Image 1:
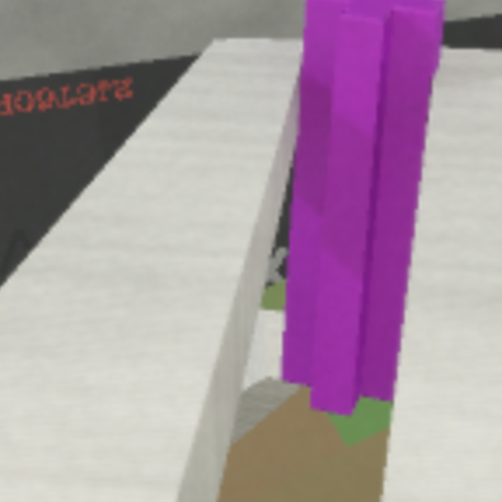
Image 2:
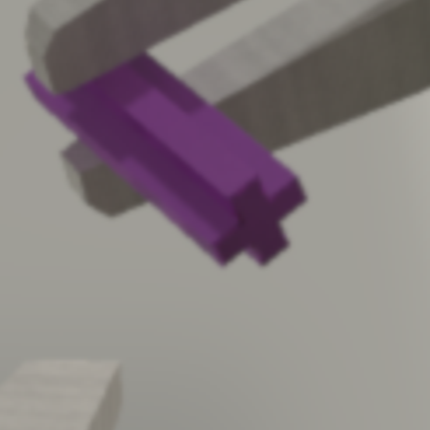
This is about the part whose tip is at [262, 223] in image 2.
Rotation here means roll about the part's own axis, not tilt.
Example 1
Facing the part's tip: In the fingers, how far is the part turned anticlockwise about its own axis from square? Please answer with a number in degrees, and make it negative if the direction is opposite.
9
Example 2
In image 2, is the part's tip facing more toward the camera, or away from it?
Toward
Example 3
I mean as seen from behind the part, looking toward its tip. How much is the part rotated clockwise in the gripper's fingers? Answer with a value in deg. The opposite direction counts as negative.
9
